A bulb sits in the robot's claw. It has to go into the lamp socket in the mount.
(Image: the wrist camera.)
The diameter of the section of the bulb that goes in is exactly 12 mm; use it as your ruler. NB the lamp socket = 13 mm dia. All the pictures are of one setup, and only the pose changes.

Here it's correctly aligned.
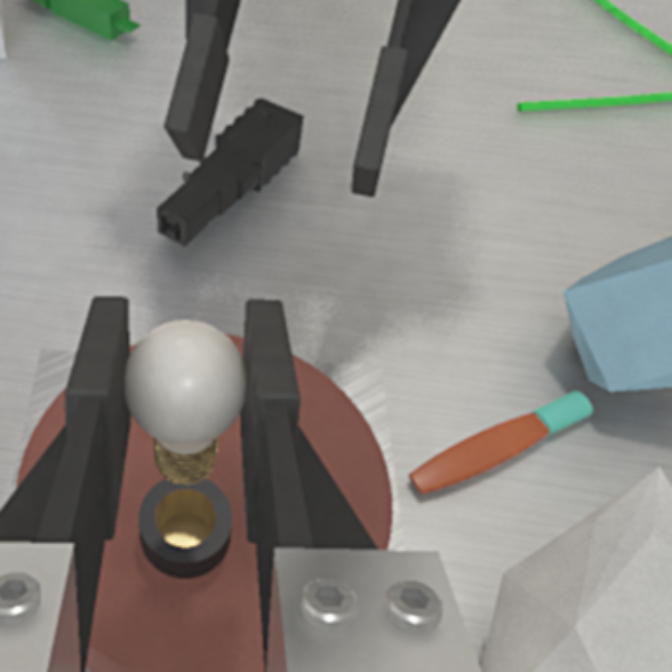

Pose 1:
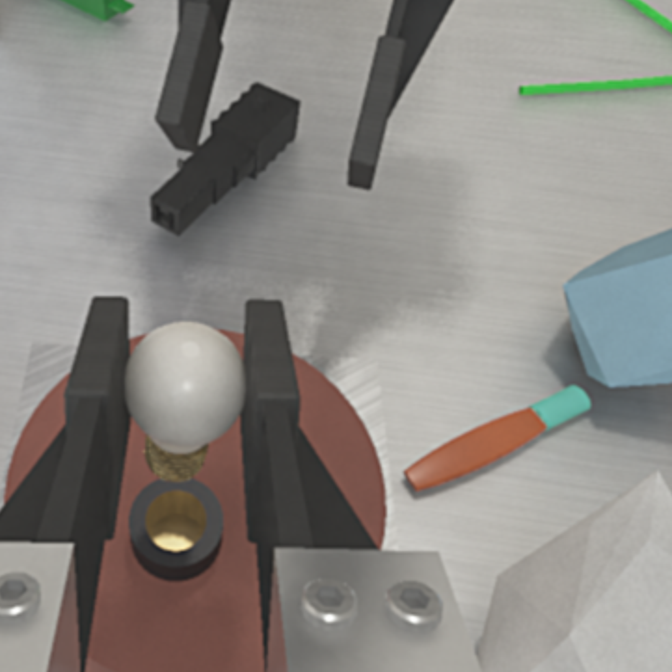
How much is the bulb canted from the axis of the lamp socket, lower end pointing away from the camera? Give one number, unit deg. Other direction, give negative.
0
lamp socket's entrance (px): (176, 519)
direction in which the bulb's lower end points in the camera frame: [-0.09, 0.65, 0.76]

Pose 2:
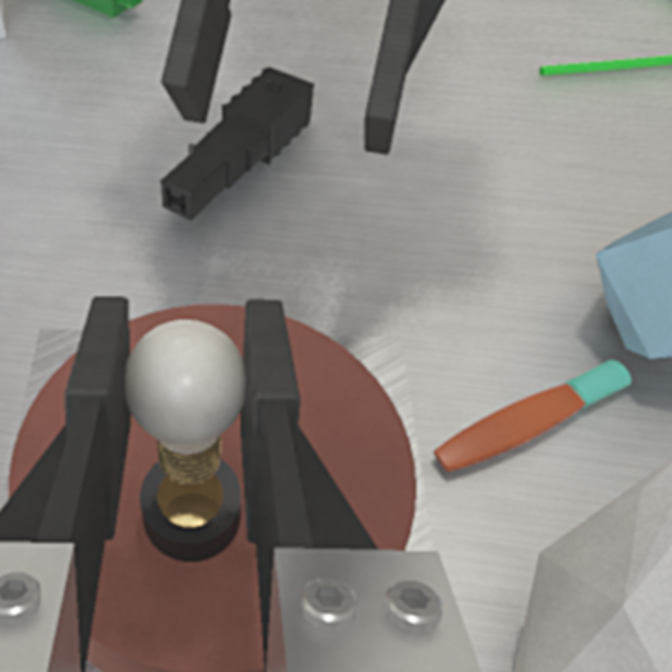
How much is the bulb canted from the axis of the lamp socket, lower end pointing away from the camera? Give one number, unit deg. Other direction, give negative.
0
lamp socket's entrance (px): (190, 494)
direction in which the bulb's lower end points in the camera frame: [0.02, 0.68, 0.73]

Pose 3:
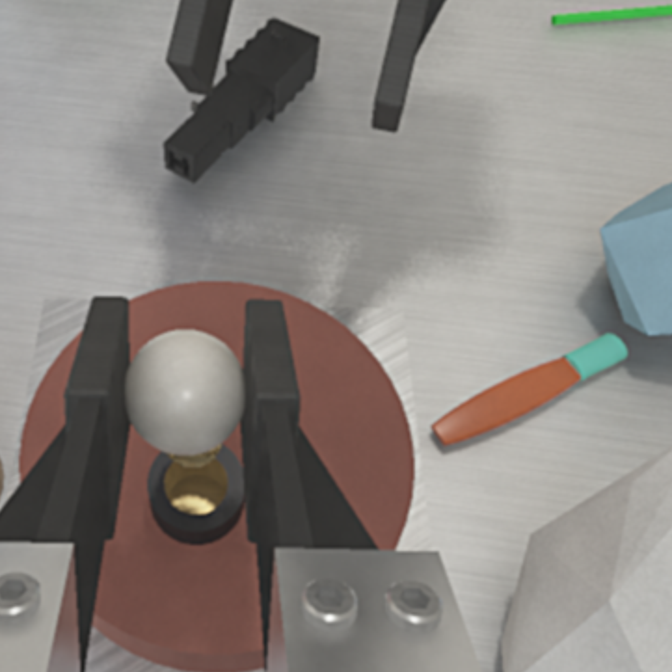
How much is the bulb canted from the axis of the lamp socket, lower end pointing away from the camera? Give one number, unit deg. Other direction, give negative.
6
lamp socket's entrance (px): (196, 482)
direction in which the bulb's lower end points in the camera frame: [0.05, 0.50, 0.86]
